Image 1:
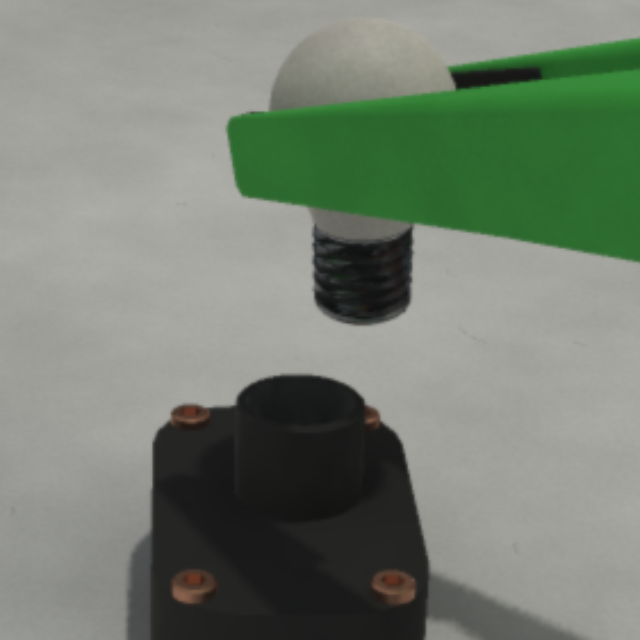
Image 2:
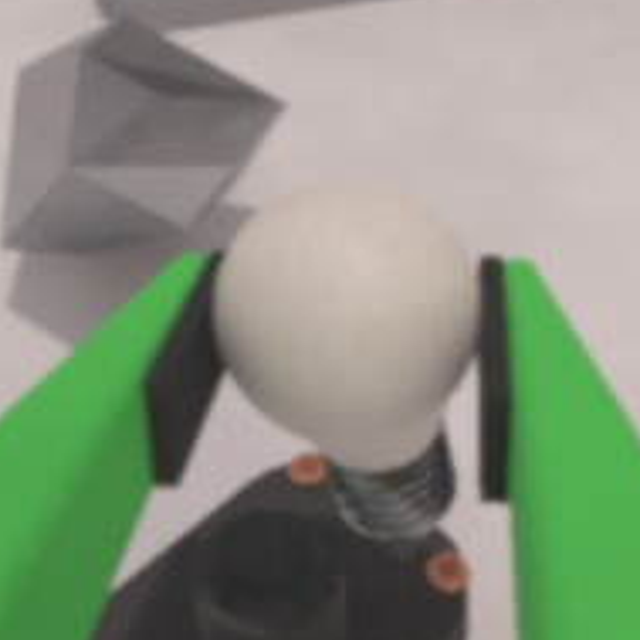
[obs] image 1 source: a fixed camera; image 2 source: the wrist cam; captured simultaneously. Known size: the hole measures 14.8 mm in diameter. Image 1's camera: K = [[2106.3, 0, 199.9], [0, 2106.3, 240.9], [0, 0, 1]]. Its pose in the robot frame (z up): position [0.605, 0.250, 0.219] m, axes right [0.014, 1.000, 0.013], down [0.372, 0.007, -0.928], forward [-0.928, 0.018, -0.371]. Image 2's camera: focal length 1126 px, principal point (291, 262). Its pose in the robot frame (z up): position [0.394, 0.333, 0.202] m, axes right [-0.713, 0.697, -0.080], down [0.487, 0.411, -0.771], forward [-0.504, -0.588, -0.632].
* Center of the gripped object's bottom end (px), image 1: (362, 300)
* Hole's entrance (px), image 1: (300, 400)
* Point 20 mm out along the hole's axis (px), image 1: (305, 264)
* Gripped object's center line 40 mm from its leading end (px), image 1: (363, 41)
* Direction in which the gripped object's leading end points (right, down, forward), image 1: [0.04, 0.86, 0.51]
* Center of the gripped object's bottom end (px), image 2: (397, 490)
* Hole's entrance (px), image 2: (265, 566)
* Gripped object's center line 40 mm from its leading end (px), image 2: (324, 231)
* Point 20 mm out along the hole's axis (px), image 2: (247, 451)
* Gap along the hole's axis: 0.92 cm
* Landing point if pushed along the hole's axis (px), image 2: (399, 541)
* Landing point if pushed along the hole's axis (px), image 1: (359, 360)
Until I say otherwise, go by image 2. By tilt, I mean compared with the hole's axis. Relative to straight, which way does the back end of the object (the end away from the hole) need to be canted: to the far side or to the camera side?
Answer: Far side
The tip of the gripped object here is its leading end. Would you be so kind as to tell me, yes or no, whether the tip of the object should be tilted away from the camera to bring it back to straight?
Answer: No
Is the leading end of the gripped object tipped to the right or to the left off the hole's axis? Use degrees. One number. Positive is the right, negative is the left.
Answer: 9
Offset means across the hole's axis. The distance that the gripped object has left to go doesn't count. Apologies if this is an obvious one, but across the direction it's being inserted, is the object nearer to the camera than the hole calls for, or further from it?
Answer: further
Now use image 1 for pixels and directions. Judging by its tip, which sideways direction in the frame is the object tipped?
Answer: Right
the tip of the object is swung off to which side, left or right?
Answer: right
